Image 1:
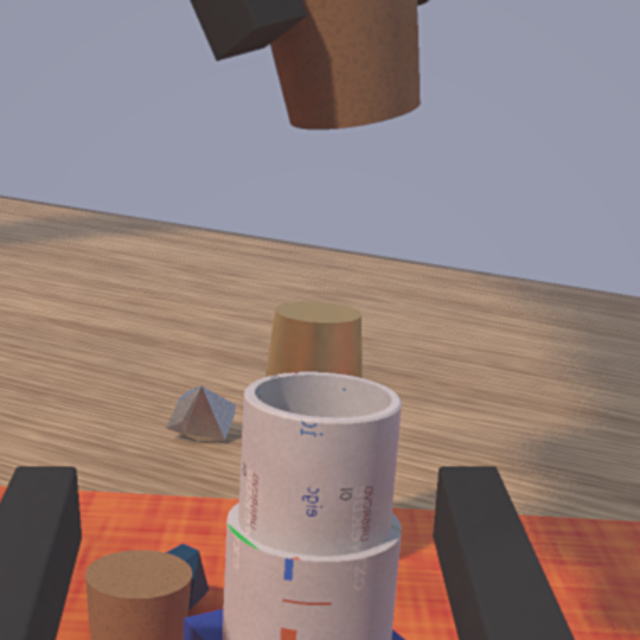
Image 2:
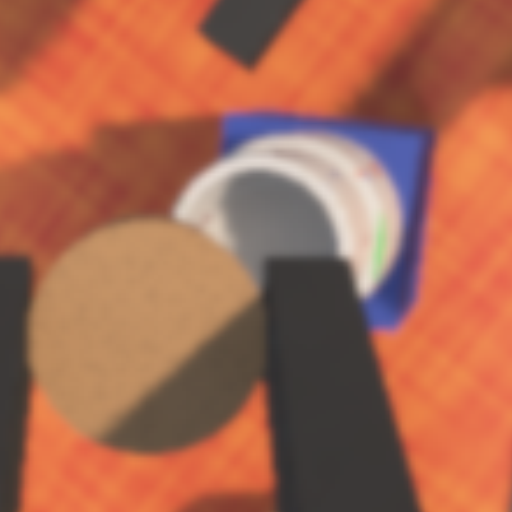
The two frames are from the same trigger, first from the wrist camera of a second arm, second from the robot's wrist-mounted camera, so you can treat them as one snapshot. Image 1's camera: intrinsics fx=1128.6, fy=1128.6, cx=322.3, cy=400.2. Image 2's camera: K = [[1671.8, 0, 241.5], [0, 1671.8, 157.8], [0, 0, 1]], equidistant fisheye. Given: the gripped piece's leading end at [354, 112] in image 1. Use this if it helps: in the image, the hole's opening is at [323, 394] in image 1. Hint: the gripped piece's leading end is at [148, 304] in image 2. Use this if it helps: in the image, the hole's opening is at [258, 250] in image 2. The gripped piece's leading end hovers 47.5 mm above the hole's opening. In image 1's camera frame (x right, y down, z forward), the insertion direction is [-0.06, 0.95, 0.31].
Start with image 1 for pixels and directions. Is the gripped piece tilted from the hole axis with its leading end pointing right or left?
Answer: Right
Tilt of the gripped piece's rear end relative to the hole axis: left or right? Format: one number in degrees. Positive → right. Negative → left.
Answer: -12
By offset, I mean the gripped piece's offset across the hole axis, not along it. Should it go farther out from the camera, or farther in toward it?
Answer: Farther in toward the camera, 4.0 mm.
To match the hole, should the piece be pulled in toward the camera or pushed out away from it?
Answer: Pulled in
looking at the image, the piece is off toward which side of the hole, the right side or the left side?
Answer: the right side
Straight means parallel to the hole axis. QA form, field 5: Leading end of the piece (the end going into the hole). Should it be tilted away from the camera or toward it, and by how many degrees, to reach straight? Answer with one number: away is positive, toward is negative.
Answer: -8°
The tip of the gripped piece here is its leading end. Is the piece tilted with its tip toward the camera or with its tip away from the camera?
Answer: It's tilted 8° with its tip away from the camera.
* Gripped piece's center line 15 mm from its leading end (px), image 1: [341, 17]
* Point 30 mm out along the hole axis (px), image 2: [214, 273]
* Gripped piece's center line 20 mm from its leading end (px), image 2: [148, 334]
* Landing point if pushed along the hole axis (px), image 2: [230, 261]
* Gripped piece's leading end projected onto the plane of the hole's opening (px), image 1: [335, 388]
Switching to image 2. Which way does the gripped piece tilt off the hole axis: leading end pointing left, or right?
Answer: Left
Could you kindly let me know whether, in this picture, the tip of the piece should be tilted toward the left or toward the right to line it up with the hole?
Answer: The tip should be tilted toward the right.
